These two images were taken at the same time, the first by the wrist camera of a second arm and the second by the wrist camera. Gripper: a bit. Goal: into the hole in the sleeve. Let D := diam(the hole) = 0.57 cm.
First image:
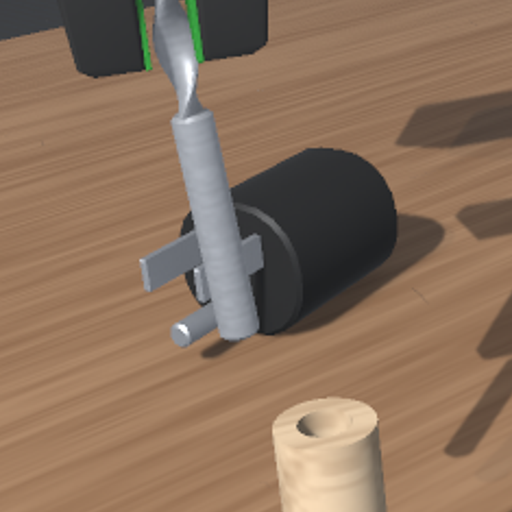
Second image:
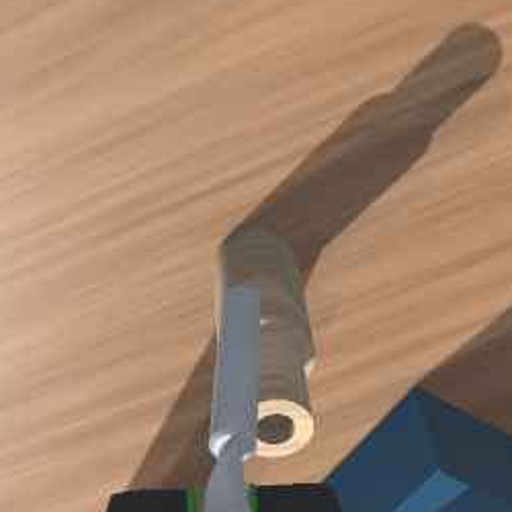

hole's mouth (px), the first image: [324, 423]
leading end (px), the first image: [240, 333]
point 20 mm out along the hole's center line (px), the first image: [303, 239]
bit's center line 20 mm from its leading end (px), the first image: [203, 170]
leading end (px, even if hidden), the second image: [240, 300]
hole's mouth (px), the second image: [275, 429]
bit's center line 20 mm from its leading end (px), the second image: [235, 404]
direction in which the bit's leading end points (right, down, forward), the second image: [0.05, -0.49, 0.87]
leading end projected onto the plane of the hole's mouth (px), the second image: [240, 294]
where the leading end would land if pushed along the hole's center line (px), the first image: [241, 343]
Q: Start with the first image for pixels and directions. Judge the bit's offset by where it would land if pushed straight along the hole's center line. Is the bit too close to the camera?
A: No.
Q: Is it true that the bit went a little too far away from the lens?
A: Yes
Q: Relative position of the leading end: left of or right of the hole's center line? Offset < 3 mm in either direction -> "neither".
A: left
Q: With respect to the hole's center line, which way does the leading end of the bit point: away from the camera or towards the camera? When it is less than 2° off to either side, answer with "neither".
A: neither
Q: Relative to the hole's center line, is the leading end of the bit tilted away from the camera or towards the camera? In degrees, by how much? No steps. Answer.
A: 1° towards
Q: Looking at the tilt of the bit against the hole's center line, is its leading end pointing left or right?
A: right
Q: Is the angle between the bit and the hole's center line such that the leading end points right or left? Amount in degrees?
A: 5° right
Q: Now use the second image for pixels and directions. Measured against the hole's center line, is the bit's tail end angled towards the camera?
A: yes
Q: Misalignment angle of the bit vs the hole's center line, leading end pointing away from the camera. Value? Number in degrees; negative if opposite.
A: 2
